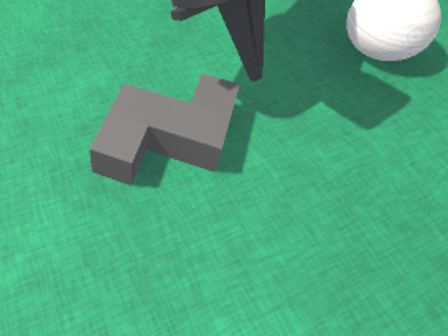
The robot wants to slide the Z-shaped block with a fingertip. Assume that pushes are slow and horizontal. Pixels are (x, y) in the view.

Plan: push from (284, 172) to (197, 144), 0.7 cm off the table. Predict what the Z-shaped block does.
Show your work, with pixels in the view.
In the view, it goes mostly left.
The center of mass is at (168, 126). Projected to the push's height, it's at (167, 133).
The push's line passes through the center of mass.
Pushing left, through the center of mass, slides it with almost no turn.
Answer: It slides along with almost no turn.
